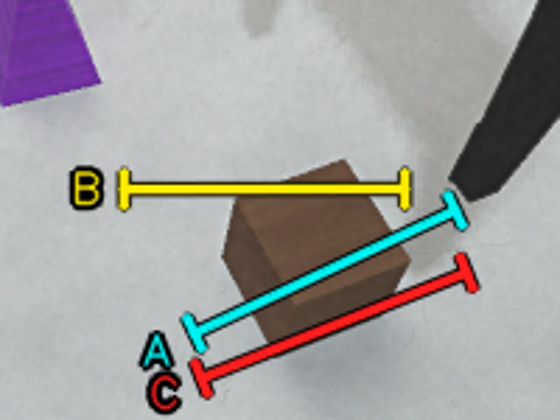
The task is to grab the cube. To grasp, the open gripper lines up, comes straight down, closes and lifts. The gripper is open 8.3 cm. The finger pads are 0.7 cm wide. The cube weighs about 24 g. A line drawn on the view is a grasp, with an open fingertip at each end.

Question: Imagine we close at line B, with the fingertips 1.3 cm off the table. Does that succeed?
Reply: No.
